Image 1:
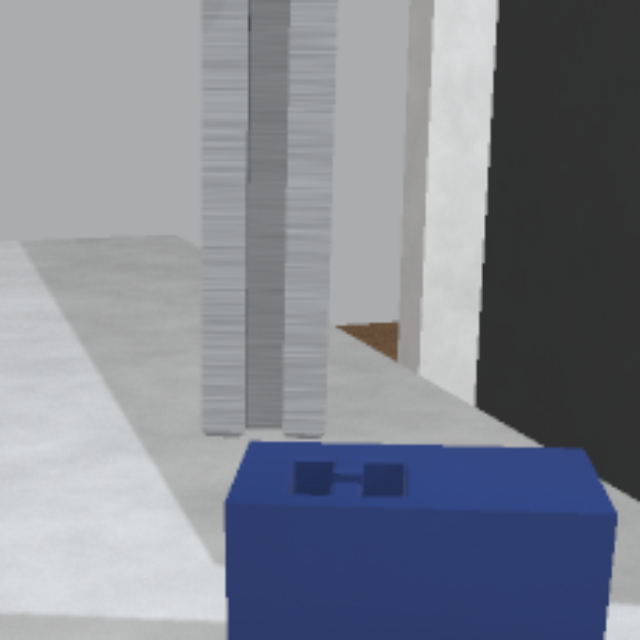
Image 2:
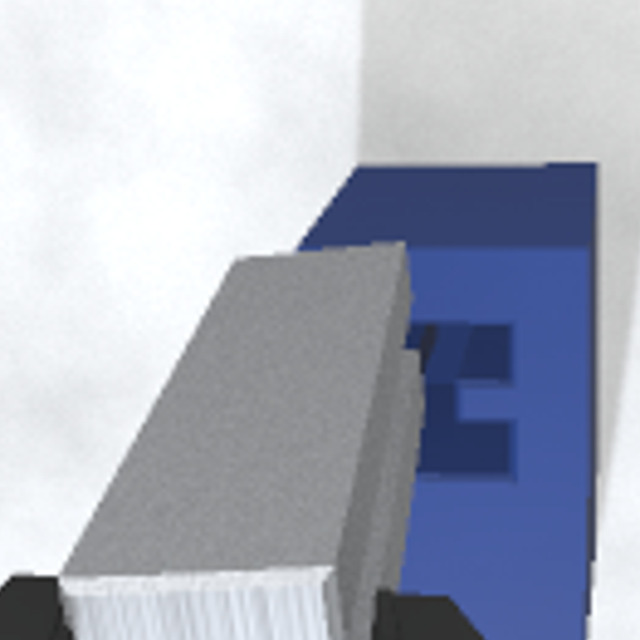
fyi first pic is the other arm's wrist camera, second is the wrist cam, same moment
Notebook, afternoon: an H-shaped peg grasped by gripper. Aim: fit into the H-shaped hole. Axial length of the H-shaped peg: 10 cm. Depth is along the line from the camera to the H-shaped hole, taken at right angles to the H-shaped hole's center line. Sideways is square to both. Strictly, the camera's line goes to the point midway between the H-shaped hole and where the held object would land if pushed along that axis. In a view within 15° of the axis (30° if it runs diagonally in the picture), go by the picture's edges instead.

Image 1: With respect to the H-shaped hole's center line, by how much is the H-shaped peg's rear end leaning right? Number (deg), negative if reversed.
1
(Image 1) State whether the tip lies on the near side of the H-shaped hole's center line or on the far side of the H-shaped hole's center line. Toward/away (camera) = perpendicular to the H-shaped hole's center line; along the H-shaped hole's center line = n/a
near side
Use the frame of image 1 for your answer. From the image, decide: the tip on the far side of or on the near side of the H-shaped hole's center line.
near side
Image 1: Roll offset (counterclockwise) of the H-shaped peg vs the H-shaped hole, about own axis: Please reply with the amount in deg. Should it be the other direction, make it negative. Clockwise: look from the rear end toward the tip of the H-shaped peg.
4
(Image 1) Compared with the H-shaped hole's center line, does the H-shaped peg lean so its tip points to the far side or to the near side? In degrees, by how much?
near side, 5°
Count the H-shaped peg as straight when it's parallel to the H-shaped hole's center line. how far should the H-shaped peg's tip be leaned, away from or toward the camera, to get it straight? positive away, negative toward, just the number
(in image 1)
+5°
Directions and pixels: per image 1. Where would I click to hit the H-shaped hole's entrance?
(347,475)
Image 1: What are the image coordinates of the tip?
(265,426)
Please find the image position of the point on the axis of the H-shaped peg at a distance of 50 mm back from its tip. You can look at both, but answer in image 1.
(268,192)
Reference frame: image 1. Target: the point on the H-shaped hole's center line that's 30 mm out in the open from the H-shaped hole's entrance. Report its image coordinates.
(349,349)
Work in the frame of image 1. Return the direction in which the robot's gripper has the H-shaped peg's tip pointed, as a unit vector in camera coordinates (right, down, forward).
[-0.01, 0.96, 0.27]
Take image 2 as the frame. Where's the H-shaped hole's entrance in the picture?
(430,402)
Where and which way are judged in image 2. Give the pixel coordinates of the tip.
(331,329)
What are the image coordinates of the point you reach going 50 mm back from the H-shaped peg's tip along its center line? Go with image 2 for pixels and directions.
(286,470)
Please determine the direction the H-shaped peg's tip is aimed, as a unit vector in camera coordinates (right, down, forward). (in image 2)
[0.20, -0.27, 0.94]
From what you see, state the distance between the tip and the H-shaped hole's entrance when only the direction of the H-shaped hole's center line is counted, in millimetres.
15.1 mm
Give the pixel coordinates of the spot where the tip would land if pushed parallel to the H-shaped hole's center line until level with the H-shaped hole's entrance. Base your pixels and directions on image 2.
(349,297)
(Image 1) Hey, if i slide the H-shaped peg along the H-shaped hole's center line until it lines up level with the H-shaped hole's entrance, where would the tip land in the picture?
(265,491)
